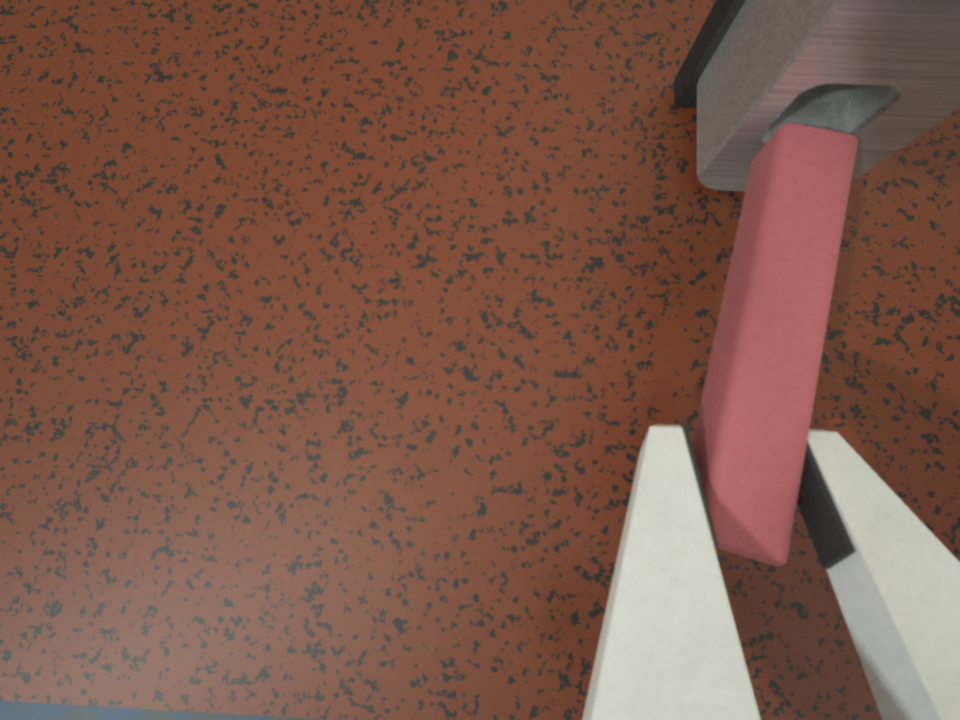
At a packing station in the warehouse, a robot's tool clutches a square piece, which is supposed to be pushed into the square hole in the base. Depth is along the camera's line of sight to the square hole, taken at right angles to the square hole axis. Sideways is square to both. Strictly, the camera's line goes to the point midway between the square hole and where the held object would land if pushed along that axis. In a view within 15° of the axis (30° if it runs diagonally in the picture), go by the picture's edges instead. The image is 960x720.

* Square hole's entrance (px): [825, 118]
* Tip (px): [801, 149]
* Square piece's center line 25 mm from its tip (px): [781, 251]
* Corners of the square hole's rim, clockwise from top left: [810, 85], [906, 89], [838, 145], [758, 142]
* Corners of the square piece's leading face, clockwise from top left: [787, 121], [855, 135], [814, 173], [754, 161]
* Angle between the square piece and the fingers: 32°
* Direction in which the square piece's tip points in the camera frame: [0.28, -0.94, 0.17]
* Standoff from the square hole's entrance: 3 mm
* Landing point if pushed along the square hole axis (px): [801, 135]

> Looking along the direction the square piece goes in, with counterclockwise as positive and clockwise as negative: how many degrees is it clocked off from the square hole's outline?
3°

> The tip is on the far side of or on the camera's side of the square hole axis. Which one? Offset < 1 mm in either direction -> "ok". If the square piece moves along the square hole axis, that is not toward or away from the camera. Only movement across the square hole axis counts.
Far side

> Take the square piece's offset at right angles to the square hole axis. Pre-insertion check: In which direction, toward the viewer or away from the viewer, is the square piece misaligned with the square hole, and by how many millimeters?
Away from the viewer, 4 mm

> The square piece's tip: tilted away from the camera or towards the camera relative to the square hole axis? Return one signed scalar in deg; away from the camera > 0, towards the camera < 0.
9

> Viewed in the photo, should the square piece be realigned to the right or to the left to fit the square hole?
Right

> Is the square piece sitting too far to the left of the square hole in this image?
Yes
